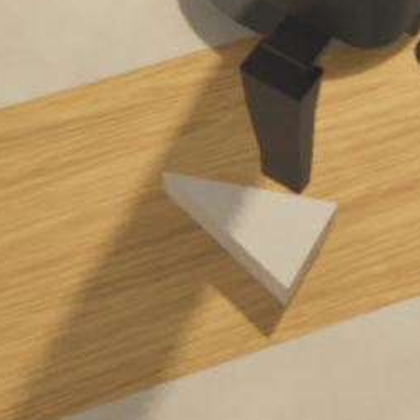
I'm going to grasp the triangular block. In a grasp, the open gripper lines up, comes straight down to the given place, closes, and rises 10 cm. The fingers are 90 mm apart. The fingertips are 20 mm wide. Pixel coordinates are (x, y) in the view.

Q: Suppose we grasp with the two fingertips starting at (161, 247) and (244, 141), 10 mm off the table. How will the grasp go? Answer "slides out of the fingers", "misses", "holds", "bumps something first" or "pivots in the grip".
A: holds
